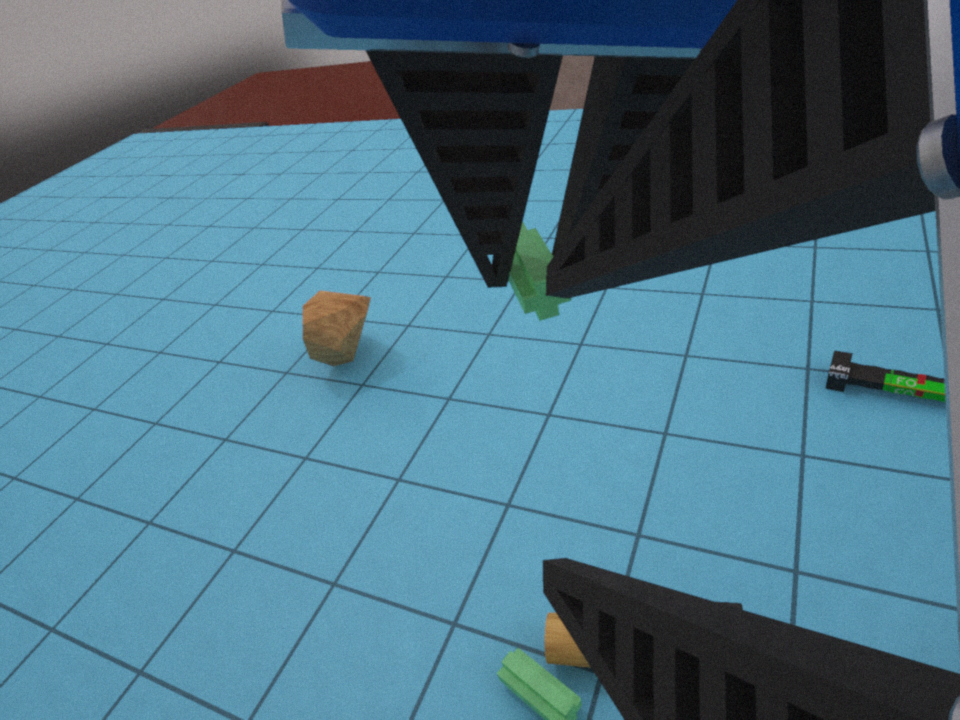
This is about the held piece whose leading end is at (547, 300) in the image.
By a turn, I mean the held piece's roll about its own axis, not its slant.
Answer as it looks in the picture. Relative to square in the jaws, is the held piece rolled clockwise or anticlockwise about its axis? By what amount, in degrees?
15° anticlockwise

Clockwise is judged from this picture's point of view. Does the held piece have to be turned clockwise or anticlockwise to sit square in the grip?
clockwise

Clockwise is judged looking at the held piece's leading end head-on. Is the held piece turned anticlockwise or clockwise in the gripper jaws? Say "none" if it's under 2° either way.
anticlockwise

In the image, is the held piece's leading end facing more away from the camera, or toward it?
toward

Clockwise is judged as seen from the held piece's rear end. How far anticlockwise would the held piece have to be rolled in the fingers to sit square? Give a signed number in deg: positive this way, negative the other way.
15
